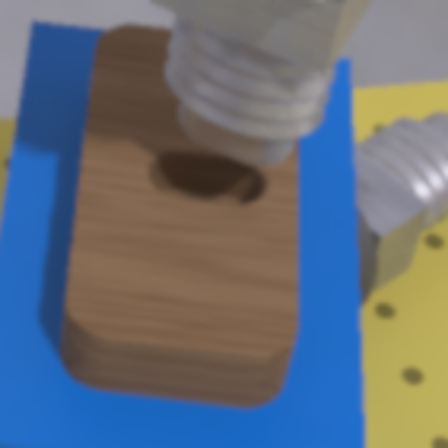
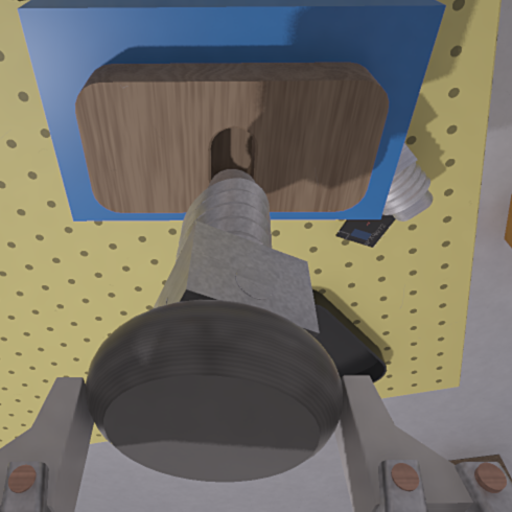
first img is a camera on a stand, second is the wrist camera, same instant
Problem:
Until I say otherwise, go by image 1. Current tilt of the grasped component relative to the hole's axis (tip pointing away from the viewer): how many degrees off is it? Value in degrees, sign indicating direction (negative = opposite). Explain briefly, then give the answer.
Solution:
Tip at [235, 132]
30 mm back along its center line: [252, 49]
If it were straight, that would be at [252, 44]
The difference has a component of 5.3 px toward the viewer
At about 2.71 px/mm, that's 5.3 / 2.71 = 2.0 mm
Its tail end leans asin(2.0 / 30) = 4° that way, so its tip points away from the viewer
Final answer: +4
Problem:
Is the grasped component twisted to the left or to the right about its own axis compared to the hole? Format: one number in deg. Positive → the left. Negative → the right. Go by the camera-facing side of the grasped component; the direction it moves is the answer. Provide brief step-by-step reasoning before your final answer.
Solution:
Across its tip, its midline runs from [184, 110] to [286, 154]
Matched to the hole, that would run from [179, 125] to [291, 139]
So it's rolled about 23° to the left
Final answer: +23
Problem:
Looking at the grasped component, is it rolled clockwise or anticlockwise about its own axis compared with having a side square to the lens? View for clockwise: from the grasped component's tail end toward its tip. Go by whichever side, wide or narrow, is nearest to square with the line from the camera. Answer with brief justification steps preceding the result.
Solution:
Across its tip, its midline runs from [184, 110] to [286, 154]
Square to the camera, that would run from [180, 120] to [290, 144]
So it's rolled about 16° clockwise
Final answer: Clockwise
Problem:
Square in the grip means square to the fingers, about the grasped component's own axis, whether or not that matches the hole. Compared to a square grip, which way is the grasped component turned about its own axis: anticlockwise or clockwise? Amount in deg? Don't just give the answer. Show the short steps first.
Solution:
Across its tip, its midline runs from [184, 110] to [286, 154]
Square in the fingers, that would run from [179, 125] to [291, 139]
So it's rolled about 23° clockwise
Final answer: 23 deg clockwise
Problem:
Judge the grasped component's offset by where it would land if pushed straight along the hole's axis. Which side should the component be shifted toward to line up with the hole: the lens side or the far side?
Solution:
the far side
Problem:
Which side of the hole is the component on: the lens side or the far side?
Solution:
the lens side
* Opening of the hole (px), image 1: [207, 174]
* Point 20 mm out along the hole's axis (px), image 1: [218, 120]
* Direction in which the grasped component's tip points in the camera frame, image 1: [-0.07, 0.70, 0.71]
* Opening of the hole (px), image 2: [232, 164]
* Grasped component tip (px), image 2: [225, 201]
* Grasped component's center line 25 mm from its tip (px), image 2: [222, 245]
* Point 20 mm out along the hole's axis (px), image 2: [235, 191]
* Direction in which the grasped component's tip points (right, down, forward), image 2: [0.06, -0.64, 0.77]
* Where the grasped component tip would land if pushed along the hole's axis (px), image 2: [224, 174]
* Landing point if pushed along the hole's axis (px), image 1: [224, 186]
